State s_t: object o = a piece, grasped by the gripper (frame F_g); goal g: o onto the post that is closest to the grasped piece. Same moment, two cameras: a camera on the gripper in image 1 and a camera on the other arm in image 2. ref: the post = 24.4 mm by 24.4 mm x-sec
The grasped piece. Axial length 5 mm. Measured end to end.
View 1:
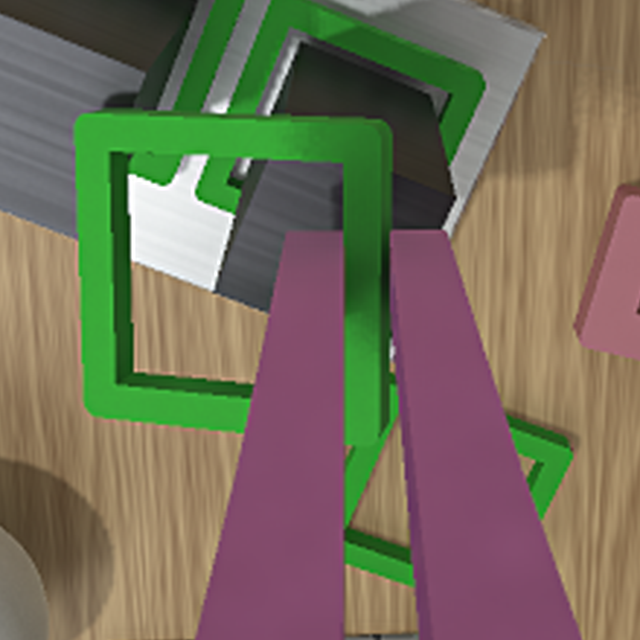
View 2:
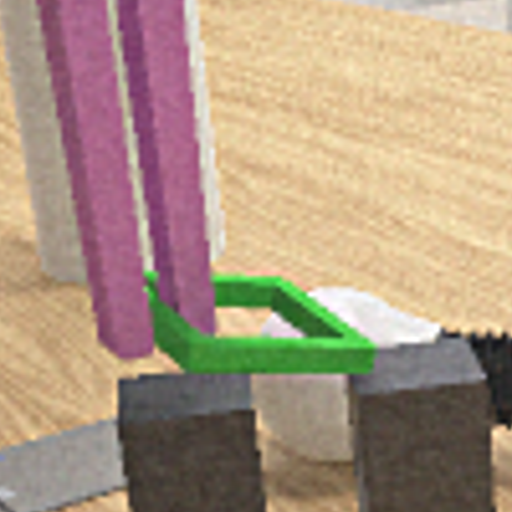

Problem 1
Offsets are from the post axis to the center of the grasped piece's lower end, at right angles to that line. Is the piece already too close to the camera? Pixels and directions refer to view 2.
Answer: No

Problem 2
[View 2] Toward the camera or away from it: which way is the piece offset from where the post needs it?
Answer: Away

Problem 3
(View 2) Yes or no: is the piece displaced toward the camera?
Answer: No

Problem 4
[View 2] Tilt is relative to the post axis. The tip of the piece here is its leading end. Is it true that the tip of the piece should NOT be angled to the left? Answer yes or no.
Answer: yes

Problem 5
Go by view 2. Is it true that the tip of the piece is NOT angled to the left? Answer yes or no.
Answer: no

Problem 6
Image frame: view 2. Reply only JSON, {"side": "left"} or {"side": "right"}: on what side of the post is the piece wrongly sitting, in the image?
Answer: {"side": "right"}

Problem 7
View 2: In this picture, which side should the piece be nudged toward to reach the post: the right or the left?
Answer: It should be nudged toward the left.

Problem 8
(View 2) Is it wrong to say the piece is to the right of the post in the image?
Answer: No

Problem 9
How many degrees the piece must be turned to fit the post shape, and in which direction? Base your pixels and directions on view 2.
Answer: 24° clockwise

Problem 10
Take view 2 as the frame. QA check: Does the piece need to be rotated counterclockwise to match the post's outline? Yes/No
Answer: No
